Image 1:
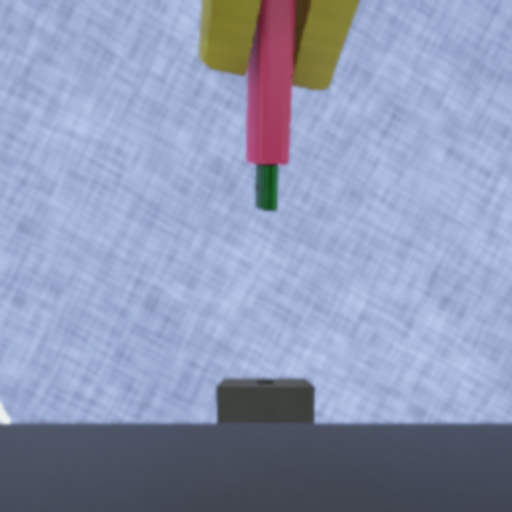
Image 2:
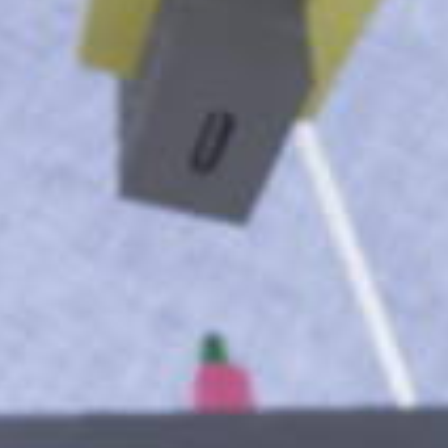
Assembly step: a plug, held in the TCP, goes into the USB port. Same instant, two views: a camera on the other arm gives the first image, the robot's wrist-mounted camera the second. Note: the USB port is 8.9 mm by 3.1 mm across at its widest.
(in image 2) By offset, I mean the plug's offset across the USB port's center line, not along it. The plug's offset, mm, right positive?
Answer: -1.4 mm
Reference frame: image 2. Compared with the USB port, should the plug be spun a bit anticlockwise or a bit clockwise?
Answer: clockwise
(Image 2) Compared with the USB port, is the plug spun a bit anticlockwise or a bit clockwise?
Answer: anticlockwise
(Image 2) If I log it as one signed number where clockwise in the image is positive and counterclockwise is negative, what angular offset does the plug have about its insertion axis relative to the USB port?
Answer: -13°
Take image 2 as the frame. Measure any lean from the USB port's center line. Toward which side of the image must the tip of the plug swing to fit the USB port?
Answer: Right
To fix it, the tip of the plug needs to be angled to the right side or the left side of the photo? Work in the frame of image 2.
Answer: It needs to be angled to the right side.
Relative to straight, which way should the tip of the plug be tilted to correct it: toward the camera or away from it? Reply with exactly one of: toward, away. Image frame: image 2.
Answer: toward
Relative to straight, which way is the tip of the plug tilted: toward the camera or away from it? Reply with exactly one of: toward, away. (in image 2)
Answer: away
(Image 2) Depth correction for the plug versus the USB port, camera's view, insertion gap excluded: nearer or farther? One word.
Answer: nearer
